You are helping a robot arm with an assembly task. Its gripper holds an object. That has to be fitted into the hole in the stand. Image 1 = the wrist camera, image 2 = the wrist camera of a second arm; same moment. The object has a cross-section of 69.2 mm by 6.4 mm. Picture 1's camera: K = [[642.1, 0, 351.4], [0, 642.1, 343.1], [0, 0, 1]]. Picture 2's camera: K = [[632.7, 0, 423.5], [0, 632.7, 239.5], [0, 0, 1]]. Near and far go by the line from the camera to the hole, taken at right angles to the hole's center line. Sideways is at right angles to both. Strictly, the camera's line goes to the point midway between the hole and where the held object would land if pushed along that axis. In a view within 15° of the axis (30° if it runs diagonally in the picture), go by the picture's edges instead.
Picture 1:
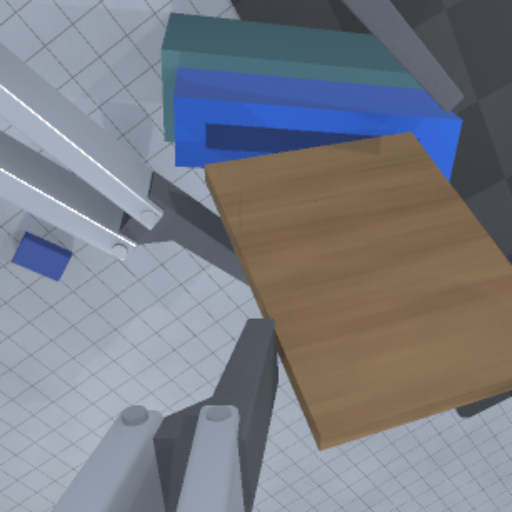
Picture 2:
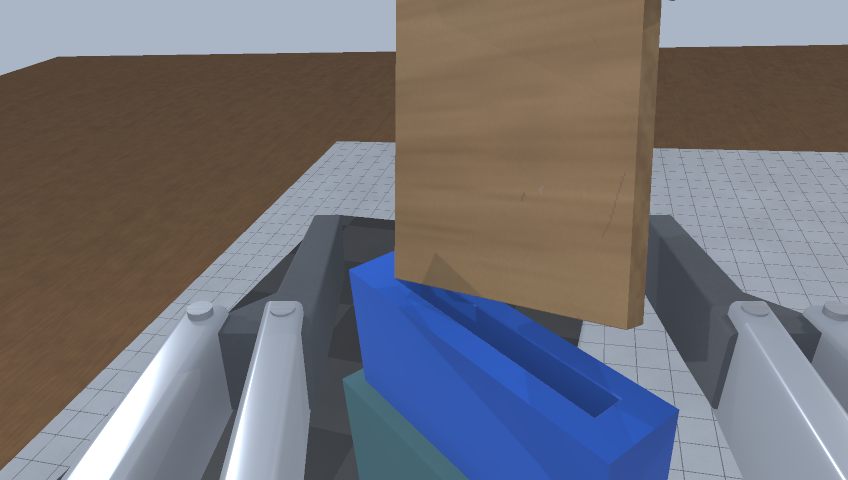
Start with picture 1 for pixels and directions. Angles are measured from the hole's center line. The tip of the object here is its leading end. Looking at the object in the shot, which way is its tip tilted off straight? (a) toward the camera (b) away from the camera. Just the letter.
a
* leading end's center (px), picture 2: (499, 298)
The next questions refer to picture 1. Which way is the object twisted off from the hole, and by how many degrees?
Counterclockwise, 7°
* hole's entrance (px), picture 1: (315, 144)
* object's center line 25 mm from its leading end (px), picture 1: (341, 205)
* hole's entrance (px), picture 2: (491, 329)
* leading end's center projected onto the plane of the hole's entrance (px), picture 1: (307, 145)
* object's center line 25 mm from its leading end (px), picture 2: (502, 191)
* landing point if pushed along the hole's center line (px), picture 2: (500, 333)
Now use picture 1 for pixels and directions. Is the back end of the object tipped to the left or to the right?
right
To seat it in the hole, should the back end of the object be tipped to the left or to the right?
left
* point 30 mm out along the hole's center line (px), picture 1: (330, 176)
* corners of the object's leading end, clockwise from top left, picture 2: (394, 278), (412, 275), (643, 324), (626, 330)
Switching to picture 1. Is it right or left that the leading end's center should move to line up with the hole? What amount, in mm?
2 mm right
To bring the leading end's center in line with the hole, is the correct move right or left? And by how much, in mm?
2 mm right
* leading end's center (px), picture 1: (312, 155)
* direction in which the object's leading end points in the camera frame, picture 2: [-0.01, 0.99, 0.13]
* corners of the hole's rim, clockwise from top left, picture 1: (206, 124), (419, 139), (415, 162), (206, 149)
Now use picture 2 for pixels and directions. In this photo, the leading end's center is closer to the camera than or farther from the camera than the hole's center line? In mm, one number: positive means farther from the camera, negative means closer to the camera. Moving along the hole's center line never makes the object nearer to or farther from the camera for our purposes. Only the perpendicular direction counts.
-2
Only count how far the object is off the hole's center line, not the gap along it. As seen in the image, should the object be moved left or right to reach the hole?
Left
